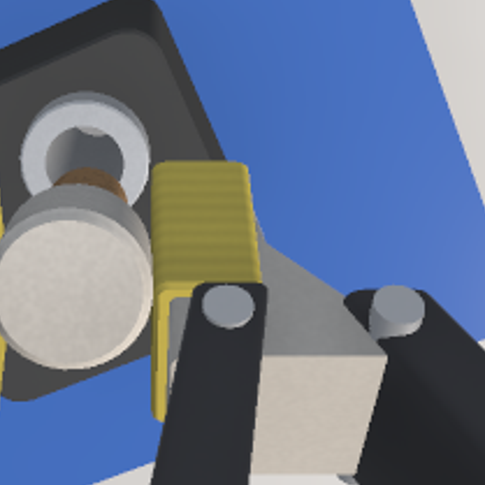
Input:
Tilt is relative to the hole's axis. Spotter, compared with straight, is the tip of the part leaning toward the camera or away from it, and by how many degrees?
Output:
Away from the camera, 8°
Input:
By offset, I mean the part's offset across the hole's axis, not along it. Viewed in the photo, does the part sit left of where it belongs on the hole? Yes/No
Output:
No
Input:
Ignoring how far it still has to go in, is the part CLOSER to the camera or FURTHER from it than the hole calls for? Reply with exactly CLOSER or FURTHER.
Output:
CLOSER
